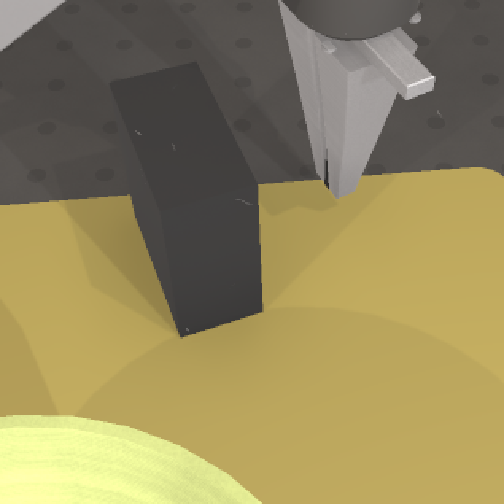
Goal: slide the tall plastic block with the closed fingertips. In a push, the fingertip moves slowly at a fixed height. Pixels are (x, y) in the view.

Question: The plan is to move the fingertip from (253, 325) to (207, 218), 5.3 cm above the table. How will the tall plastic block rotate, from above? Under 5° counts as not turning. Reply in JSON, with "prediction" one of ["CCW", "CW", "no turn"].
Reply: {"prediction": "no turn"}
